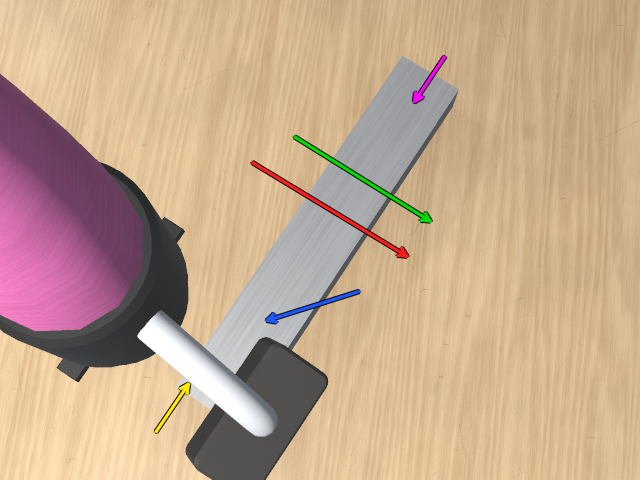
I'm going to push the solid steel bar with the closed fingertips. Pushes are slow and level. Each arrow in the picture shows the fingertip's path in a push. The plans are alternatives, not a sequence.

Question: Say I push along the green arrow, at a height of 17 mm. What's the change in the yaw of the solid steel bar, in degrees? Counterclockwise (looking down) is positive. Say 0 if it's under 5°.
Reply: -33

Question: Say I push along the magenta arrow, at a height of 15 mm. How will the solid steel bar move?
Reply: It slides along with almost no turn.

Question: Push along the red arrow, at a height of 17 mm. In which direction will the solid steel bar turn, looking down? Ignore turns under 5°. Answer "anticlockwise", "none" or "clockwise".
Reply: clockwise

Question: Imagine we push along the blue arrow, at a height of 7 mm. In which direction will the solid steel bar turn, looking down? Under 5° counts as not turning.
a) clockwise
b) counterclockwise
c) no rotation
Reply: a
